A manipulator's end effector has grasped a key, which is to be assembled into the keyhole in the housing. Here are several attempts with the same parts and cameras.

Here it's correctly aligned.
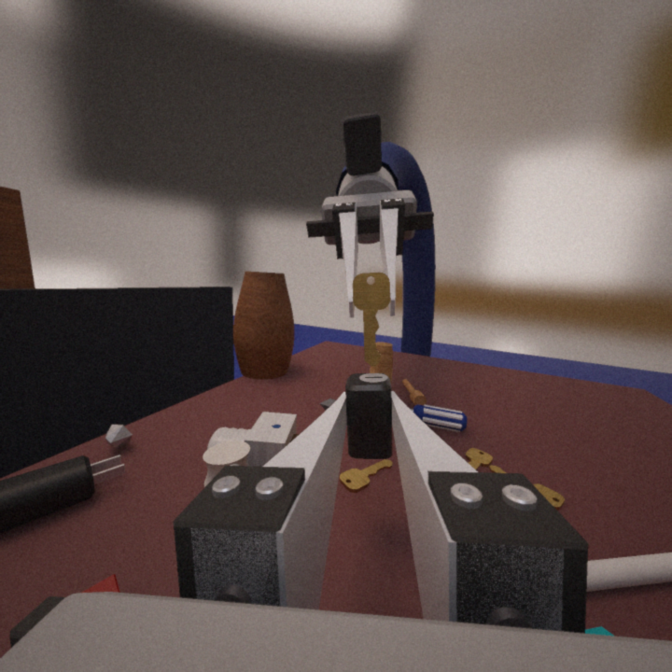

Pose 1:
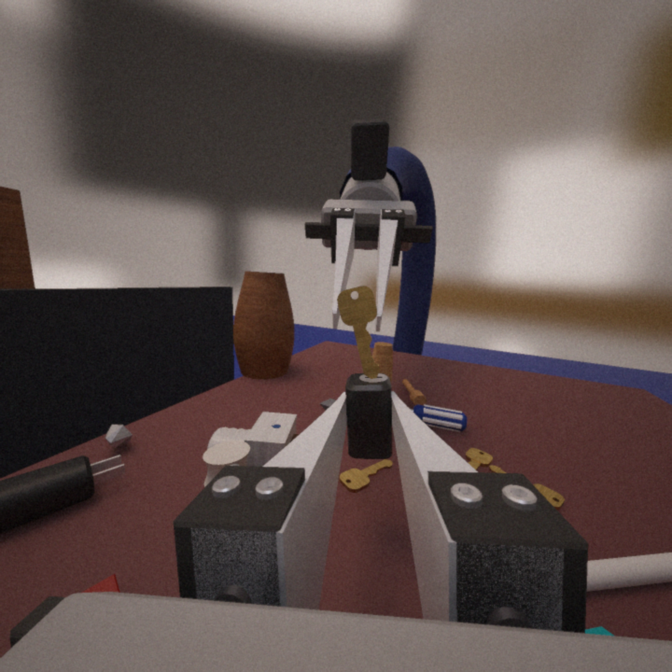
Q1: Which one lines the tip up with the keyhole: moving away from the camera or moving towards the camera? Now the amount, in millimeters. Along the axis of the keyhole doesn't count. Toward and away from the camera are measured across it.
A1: 2 mm away
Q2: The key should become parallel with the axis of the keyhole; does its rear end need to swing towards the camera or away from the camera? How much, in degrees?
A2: 0.5 degrees towards
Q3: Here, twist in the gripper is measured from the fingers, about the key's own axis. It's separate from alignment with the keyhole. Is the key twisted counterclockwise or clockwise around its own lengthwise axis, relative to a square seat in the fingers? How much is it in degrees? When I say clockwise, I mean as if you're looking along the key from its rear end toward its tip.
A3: 0.1 degrees clockwise
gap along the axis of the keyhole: 0 mm

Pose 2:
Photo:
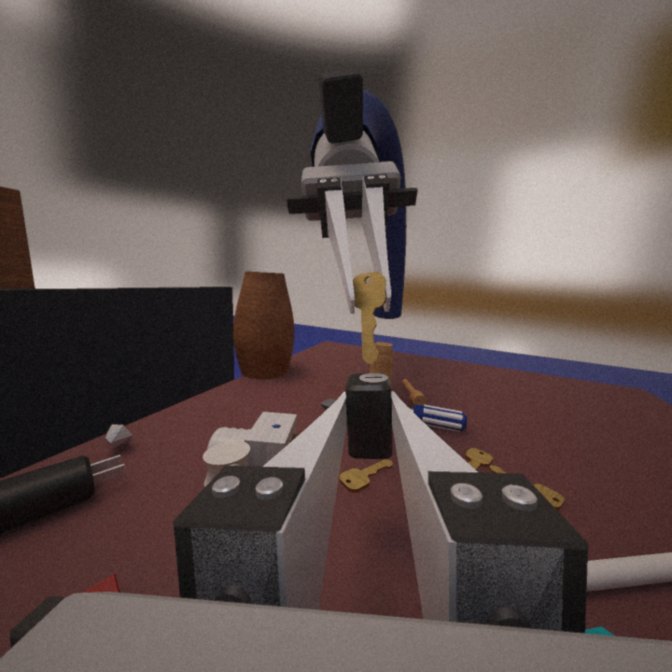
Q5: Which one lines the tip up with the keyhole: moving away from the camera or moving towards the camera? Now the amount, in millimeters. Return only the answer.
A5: 1 mm away
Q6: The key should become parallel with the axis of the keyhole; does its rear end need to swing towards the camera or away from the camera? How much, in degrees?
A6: 12.5 degrees towards
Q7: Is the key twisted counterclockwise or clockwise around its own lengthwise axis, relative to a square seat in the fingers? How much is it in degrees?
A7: 26.1 degrees clockwise
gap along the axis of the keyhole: 8 mm

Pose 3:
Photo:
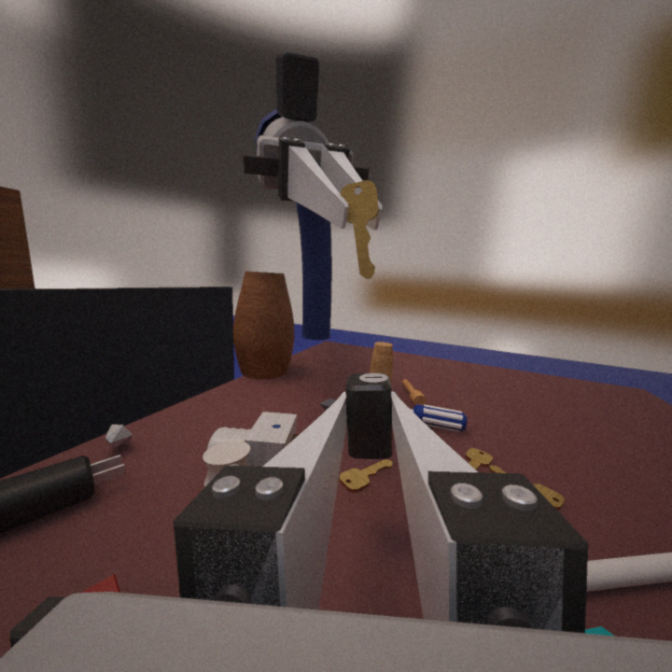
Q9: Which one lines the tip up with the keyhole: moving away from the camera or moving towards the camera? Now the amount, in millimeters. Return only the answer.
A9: 9 mm towards
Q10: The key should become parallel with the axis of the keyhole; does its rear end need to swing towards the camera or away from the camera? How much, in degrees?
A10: 0.7 degrees away
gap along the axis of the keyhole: 51 mm

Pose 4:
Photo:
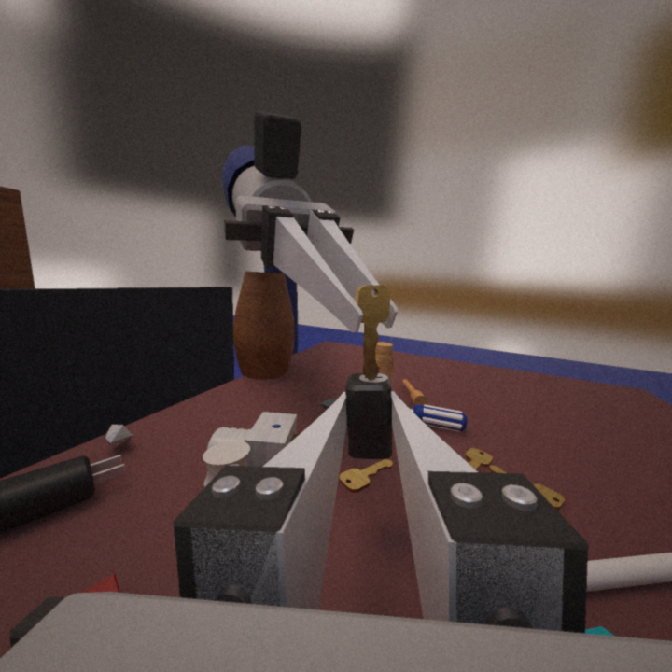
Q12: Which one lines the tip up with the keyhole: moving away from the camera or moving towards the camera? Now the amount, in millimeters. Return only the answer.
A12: 5 mm away
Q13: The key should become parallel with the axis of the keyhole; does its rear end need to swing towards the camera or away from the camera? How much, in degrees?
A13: 1.4 degrees towards
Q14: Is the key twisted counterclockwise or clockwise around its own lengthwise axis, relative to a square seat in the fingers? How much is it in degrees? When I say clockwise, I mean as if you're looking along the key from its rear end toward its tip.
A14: 0.9 degrees clockwise
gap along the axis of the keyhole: 0 mm

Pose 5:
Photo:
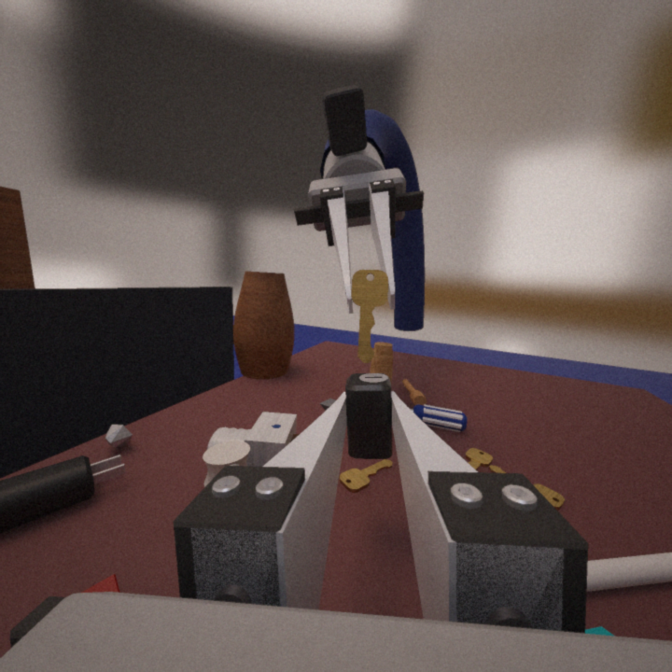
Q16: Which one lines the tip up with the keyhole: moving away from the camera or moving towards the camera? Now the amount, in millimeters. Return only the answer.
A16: 1 mm away
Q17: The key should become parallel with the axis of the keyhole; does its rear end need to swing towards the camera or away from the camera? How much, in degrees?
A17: 7.6 degrees towards
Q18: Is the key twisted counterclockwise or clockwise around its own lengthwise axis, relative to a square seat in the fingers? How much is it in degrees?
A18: 1.0 degrees counterclockwise
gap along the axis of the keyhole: 9 mm
